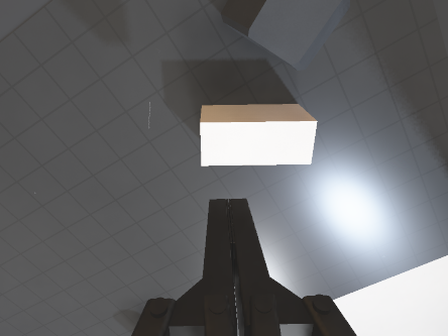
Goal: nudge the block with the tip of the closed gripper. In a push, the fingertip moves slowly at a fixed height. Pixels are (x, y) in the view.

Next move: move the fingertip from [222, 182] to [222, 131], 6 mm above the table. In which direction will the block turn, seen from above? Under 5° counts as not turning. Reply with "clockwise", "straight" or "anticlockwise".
clockwise
